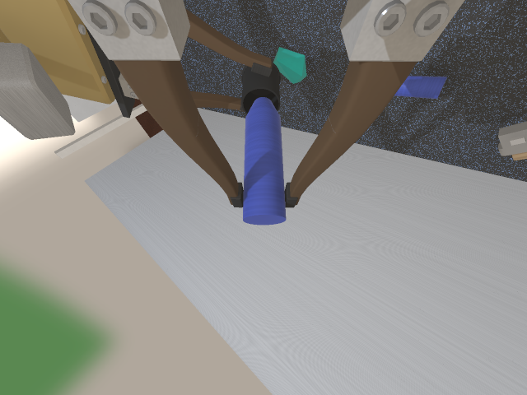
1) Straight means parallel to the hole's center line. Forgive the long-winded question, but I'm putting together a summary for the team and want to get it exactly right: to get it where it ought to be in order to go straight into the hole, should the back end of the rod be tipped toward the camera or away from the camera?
Toward
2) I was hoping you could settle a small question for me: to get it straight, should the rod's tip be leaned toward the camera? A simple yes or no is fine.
No
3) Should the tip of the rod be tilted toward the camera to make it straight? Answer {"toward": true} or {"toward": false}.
{"toward": false}
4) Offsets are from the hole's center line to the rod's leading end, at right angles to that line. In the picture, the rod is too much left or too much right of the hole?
Too much right
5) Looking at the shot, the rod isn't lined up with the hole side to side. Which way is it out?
Right
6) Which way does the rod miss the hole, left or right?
right
